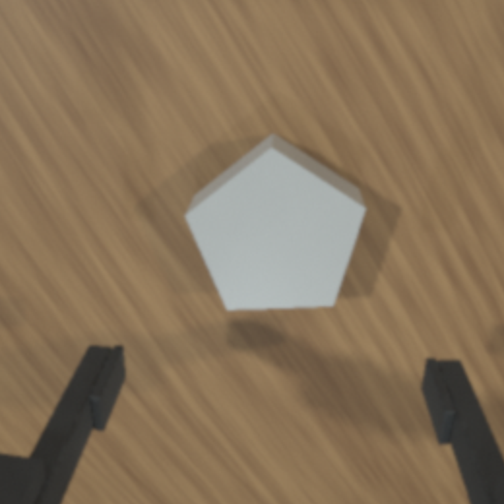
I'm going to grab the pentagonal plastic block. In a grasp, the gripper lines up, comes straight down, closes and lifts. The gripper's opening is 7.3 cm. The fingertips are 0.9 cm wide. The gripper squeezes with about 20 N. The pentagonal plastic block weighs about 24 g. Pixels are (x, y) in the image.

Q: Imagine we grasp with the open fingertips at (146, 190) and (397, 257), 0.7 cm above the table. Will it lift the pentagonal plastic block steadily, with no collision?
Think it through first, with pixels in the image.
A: Way in: clear.
The fingers overlap it by 1.1 cm from their tips.
Width at the pads: 4.3 cm
Once gripped, the pads press on it head-on.
Weight: about 24 g
Center of mass: (277, 228), 0.2 cm horizontally from the middle of where it's gripped
The pads can hold that.
Answer: Yes
